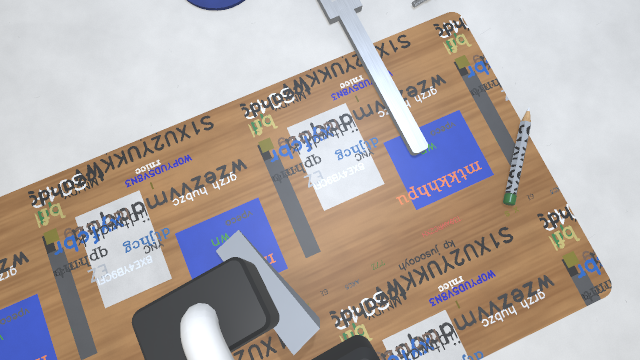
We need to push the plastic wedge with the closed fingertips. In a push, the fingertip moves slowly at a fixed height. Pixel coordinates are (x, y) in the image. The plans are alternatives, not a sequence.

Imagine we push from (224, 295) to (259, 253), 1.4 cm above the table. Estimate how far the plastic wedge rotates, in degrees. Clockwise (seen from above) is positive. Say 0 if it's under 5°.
40

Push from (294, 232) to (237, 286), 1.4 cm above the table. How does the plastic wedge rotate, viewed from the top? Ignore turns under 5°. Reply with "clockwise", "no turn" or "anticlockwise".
anticlockwise

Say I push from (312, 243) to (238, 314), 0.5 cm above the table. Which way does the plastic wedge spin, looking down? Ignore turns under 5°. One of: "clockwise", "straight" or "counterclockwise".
counterclockwise

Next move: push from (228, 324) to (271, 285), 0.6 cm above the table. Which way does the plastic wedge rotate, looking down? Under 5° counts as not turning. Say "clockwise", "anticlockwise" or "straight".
clockwise

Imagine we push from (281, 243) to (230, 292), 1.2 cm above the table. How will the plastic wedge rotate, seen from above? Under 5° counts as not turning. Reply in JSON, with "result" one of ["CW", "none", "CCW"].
{"result": "CCW"}
